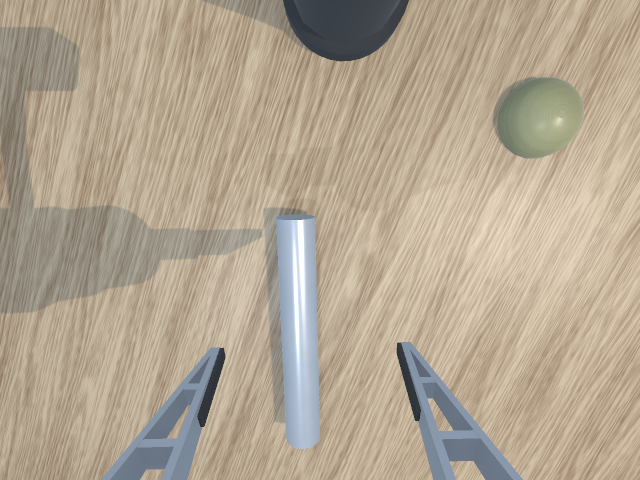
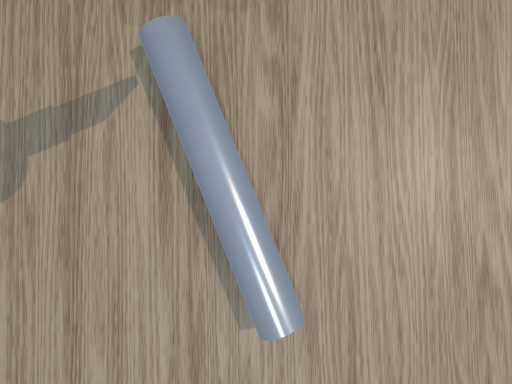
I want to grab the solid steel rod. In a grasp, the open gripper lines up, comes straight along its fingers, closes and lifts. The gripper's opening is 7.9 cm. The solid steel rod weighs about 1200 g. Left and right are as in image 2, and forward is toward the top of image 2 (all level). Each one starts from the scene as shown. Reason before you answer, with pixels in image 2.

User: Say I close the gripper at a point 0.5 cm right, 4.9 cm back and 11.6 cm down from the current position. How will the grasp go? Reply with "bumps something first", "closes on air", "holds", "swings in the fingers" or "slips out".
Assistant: Open fingertips: [151, 184] and [275, 133]
Their height above the table: 2.7 cm
Way in: clear.
The fingers overlap it by 0.4 cm from their tips.
They meet a corner or a slope.
That's too steep for friction to hold.
Answer: slips out

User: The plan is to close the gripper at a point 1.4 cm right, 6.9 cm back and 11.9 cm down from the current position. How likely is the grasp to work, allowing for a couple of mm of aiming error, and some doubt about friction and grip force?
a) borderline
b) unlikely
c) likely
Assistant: Open fingertips: [167, 219] and [289, 168]
Their height above the table: 2.4 cm
Way in: clear.
The fingers overlap it by 0.8 cm from their tips.
They meet a corner or a slope.
That's too steep for friction to hold.
Answer: b
